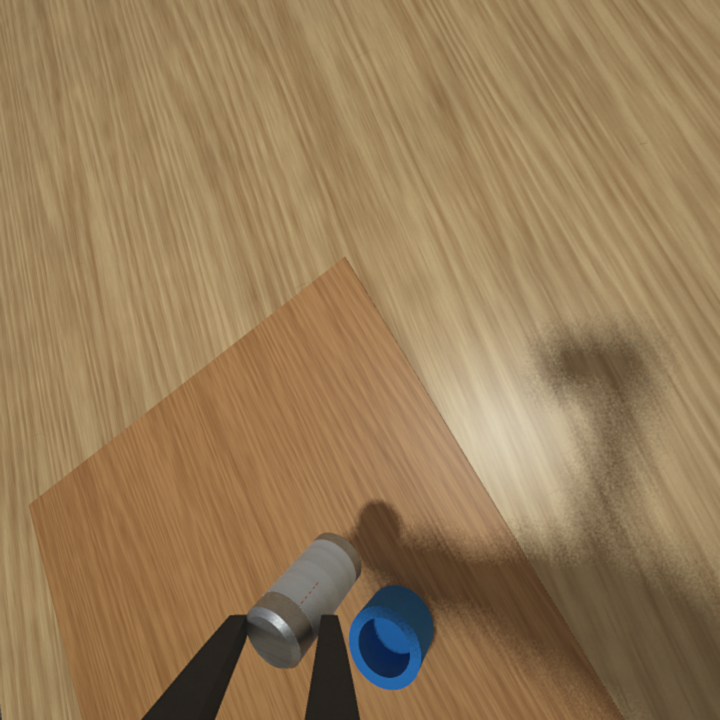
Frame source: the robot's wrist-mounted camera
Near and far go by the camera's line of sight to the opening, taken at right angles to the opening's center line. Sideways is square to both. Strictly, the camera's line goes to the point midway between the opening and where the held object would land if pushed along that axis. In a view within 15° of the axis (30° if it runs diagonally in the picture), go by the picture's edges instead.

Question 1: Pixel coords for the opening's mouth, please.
(383, 647)
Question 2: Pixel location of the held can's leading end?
(339, 554)
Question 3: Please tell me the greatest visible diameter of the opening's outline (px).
63 px
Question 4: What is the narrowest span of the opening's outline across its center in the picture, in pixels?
48 px
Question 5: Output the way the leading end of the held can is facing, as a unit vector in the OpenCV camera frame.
[0.48, -0.25, 0.84]
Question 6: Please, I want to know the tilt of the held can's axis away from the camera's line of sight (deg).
51 deg
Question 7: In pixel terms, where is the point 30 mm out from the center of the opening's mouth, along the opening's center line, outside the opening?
(357, 689)
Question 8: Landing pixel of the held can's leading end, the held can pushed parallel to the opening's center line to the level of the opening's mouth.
(359, 539)
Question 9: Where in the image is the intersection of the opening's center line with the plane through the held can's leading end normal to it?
(365, 676)
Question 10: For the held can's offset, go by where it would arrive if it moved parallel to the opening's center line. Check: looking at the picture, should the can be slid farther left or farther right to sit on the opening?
Farther right
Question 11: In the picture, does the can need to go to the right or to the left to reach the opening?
It needs to go to the right.
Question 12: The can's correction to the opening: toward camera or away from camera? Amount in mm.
Away from camera, 26.8 mm.
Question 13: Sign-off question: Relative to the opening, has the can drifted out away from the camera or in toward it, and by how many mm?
In toward the camera, 26.8 mm
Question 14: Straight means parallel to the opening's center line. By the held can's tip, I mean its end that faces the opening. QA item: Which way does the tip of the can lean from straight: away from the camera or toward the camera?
The tip leans 20° toward the camera.
